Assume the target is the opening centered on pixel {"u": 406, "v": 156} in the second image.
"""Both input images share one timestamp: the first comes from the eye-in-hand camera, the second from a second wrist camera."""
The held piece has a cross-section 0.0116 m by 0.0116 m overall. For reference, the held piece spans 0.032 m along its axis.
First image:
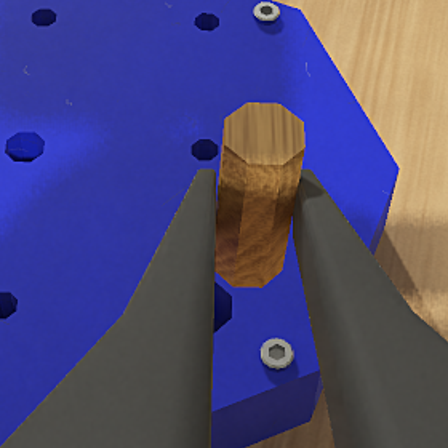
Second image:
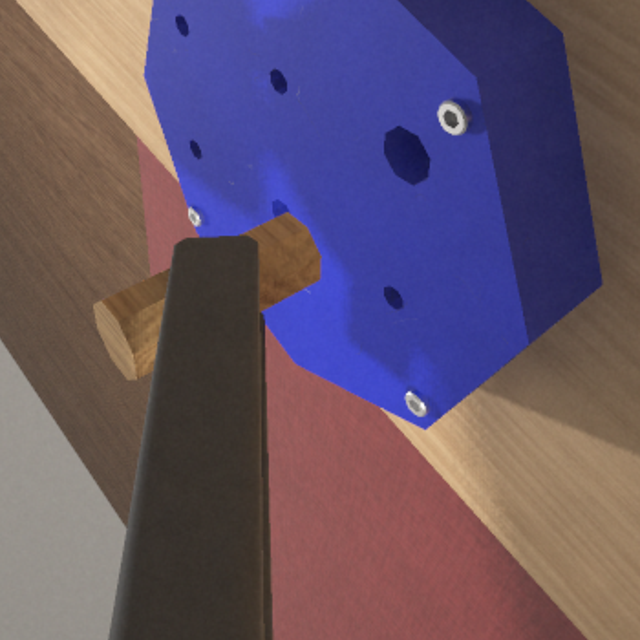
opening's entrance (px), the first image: (202, 306)
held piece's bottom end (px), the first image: (246, 257)
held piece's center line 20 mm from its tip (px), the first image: (257, 183)
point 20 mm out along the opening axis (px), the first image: (203, 253)
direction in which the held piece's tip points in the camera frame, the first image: [-0.11, 0.66, 0.75]
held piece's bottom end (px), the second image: (297, 248)
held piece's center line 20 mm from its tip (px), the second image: (188, 303)
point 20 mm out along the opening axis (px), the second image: (330, 198)
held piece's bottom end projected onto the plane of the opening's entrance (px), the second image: (460, 153)
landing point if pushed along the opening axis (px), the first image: (237, 364)

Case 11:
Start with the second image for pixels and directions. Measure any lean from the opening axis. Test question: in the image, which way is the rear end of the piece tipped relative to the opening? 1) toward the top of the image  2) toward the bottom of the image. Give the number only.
1

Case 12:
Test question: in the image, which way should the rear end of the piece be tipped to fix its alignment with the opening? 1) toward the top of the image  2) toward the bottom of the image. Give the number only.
2

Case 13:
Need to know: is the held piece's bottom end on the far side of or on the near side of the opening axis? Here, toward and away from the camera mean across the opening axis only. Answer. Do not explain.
near side

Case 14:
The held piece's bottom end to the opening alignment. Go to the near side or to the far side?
far side

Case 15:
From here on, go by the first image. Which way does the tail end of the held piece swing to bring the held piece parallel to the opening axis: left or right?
left

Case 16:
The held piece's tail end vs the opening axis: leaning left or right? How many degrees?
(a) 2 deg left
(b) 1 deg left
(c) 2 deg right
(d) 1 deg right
c
